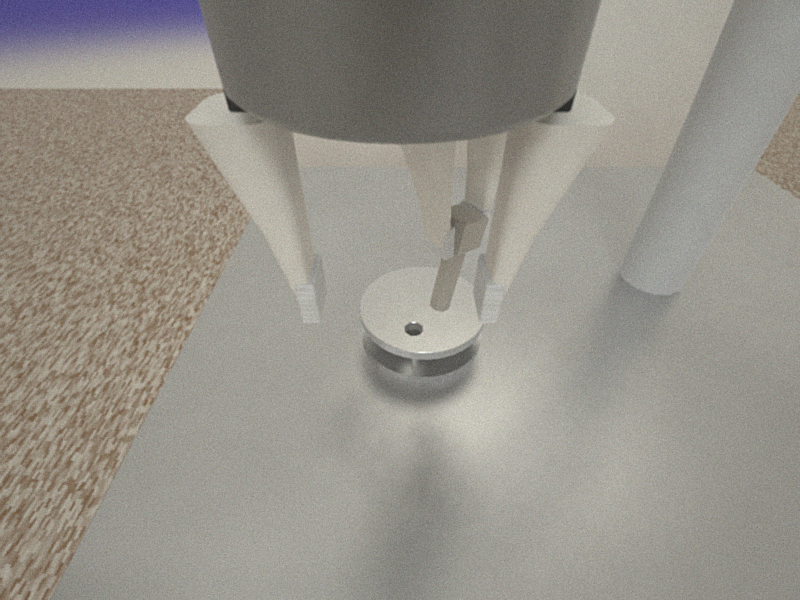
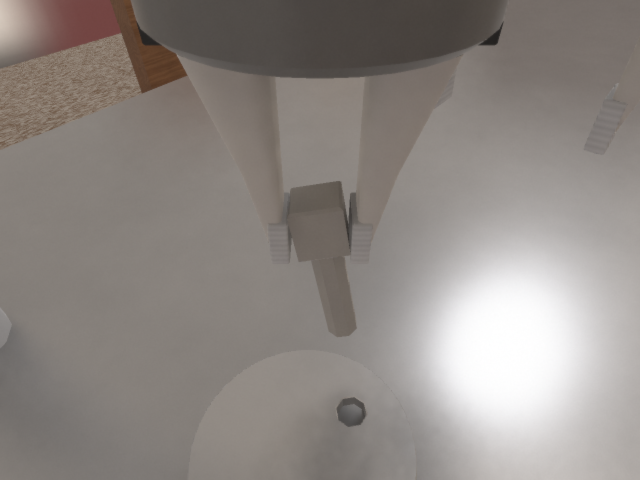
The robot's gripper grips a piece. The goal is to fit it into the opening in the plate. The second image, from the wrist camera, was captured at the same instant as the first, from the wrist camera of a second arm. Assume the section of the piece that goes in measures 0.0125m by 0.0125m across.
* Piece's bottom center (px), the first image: [439, 305]
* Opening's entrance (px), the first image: [413, 328]
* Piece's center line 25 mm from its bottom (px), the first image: [447, 275]
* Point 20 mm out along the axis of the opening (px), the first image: [414, 309]
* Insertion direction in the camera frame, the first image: [0.00, 0.74, 0.67]
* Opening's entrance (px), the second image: [351, 410]
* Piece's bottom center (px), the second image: [342, 325]
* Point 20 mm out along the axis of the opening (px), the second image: [351, 389]
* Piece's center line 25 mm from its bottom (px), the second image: [334, 286]
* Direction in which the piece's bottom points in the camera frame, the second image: [0.17, 0.78, 0.60]
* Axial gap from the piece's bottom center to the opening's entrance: 37.6 mm
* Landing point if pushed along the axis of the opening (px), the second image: [343, 370]
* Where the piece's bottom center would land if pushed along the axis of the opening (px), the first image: [435, 343]

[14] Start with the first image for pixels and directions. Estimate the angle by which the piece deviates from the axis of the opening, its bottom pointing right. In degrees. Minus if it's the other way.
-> -8.0

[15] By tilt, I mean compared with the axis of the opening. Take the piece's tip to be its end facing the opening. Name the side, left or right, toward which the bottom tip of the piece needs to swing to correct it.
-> right

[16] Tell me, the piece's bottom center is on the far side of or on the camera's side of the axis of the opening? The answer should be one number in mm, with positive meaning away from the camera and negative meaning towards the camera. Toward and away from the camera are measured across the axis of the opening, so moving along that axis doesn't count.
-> -13.1

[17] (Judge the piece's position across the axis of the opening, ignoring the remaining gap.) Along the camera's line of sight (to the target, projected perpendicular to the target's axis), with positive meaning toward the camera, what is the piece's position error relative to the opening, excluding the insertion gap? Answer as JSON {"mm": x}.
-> {"mm": 13.1}

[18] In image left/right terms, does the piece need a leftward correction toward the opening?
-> Yes

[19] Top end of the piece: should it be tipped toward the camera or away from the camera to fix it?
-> toward

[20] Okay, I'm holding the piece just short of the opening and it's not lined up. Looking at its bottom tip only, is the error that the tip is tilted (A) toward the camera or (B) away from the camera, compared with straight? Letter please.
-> A

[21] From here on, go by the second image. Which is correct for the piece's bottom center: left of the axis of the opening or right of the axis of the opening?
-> Left

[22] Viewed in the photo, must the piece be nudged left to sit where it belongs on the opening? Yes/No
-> No
